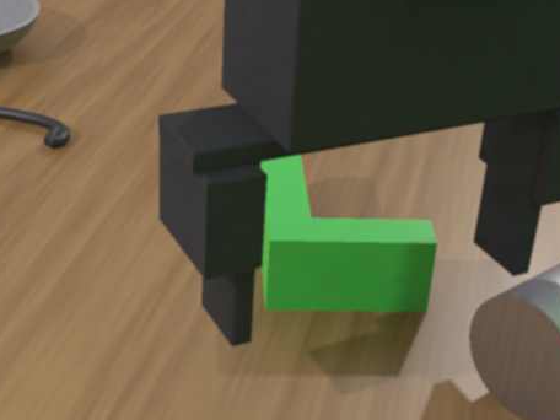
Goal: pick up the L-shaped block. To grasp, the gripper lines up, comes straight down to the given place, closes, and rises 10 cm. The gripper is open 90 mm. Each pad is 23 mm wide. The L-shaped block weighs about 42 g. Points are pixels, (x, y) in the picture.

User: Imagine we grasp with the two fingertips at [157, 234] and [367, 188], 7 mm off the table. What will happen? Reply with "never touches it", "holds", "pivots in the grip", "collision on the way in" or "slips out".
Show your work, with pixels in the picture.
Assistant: Way in: clear.
The fingers overlap it by 21 mm from their tips.
Width at the pads: 24 mm
Once gripped, the pads press on it head-on.
Weight: about 42 g
Center of mass: [312, 234], 32 mm horizontally from the middle of where it's gripped
The pads can hold that.
Answer: holds
